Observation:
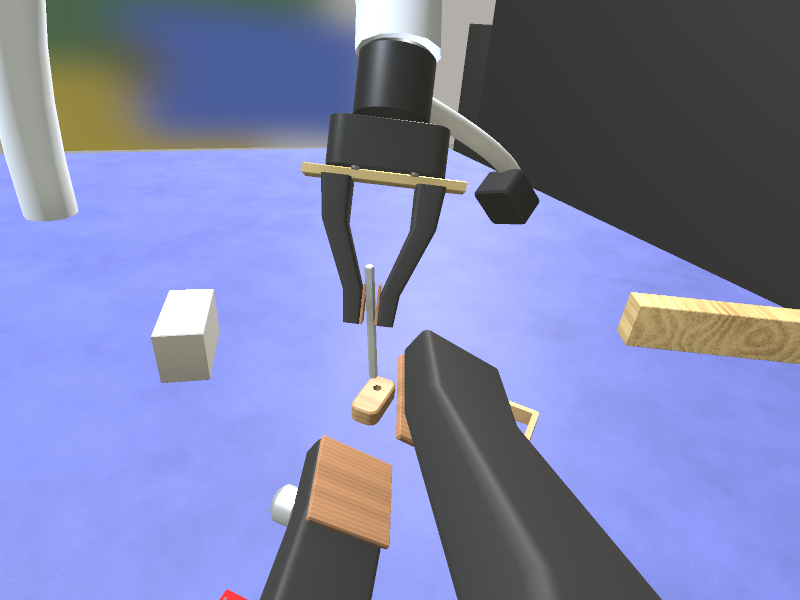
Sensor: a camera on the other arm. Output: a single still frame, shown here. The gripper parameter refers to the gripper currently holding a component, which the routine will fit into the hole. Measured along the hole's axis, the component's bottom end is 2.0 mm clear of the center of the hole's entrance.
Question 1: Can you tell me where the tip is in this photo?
(373, 376)

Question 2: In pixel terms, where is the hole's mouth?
(377, 387)

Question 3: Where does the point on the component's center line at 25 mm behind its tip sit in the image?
(372, 343)

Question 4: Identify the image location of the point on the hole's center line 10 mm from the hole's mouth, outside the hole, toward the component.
(378, 375)

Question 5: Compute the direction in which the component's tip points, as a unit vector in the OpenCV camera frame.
[0.00, 0.89, 0.47]

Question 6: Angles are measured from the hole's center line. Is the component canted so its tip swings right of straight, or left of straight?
Right

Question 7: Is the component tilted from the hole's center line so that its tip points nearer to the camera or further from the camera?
Nearer

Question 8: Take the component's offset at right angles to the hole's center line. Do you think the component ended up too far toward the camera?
No

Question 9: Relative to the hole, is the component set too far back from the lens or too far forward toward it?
Too far back from the lens, 9 mm.

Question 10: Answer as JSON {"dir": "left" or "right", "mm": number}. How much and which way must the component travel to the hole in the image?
{"dir": "right", "mm": 3}

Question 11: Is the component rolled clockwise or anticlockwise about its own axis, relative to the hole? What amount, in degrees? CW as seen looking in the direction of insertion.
Can't tell exactly from this view: somewhere between 8 deg anticlockwise and 47 deg anticlockwise. A closer look or another angle would help.
